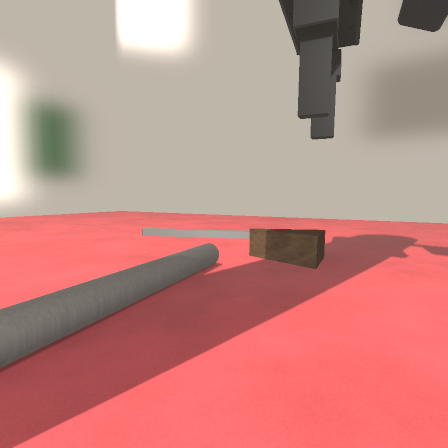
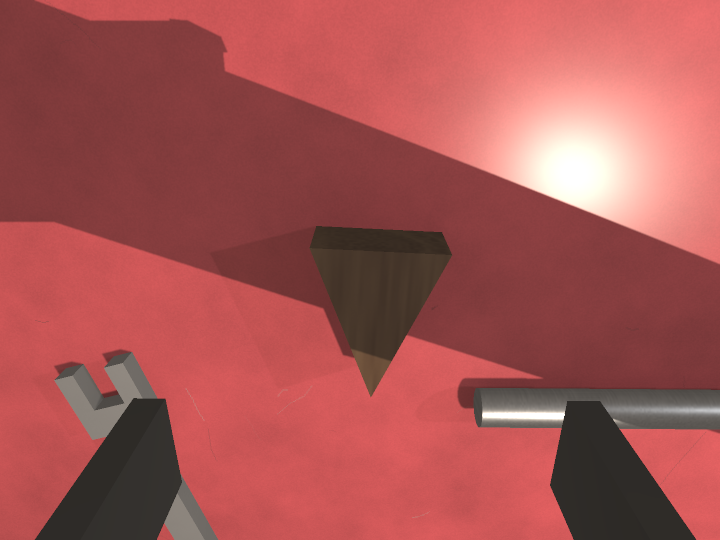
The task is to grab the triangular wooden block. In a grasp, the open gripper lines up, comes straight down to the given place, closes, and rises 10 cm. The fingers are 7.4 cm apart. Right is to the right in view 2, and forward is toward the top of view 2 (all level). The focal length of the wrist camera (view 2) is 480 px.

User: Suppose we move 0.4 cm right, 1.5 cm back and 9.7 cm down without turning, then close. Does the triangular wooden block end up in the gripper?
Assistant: Yes.

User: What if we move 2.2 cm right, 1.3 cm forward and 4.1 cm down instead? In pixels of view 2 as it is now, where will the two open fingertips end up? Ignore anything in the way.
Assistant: (310, 288) and (593, 288)
